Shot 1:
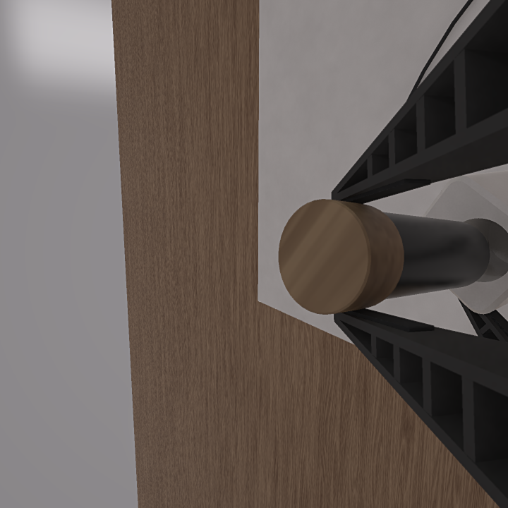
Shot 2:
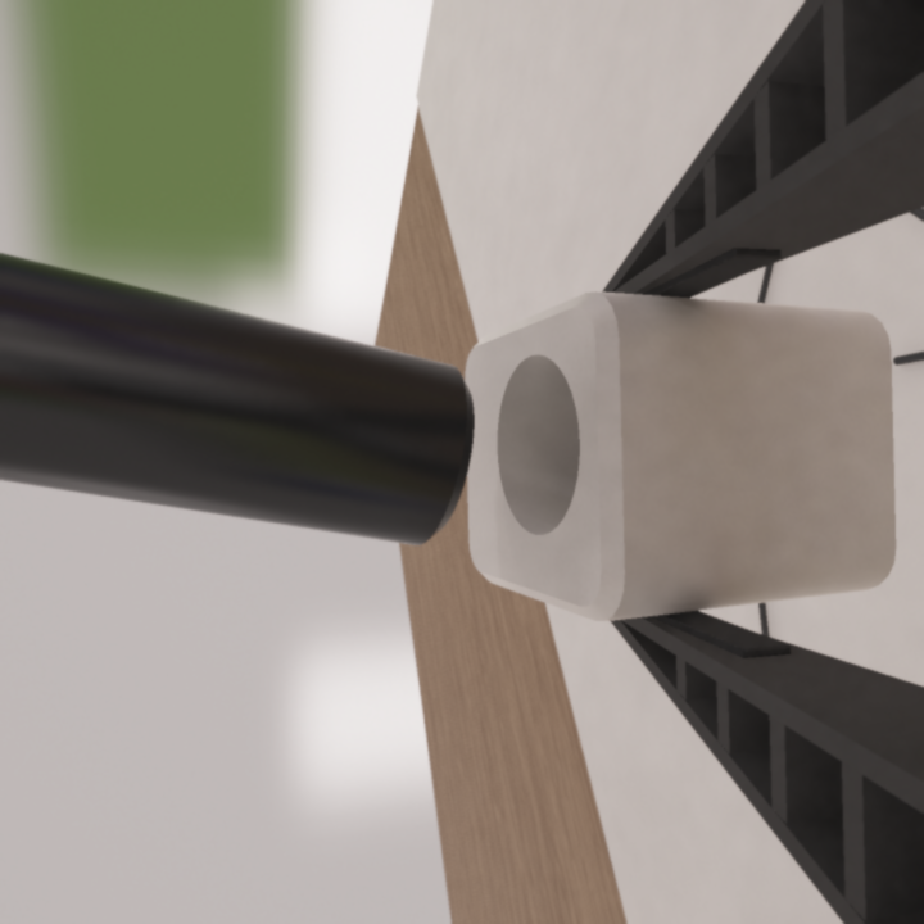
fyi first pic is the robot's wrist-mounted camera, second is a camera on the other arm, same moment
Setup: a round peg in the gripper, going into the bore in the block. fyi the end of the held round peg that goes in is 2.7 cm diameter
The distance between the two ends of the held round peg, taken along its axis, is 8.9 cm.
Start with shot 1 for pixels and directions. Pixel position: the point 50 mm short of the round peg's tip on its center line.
[393, 255]

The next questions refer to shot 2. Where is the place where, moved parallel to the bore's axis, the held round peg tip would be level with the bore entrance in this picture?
[526, 455]

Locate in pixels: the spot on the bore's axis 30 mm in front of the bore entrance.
[338, 448]

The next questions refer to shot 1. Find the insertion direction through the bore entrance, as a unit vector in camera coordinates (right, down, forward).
[0.81, -0.17, 0.56]

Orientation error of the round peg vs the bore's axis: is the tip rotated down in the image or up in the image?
Down

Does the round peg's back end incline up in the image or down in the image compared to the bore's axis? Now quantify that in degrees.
Up, 6°

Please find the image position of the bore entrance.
[478, 250]

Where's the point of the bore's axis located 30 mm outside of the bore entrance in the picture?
[439, 263]

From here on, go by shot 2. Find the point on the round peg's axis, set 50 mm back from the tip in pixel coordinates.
[73, 382]

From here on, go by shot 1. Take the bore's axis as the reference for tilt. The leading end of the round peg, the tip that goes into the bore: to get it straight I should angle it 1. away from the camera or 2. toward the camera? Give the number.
2

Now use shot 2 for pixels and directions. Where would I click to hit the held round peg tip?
[443, 457]

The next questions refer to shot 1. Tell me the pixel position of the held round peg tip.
[455, 254]

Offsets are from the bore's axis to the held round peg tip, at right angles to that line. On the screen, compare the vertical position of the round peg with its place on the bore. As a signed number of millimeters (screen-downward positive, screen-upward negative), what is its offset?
-1.5 mm

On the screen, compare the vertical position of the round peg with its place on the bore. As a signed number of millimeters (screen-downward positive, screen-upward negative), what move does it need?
+1.5 mm

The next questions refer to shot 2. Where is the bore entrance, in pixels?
[533, 445]

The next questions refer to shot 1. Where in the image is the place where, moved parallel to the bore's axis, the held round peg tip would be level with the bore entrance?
[472, 248]

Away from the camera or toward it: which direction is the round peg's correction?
Toward the camera.
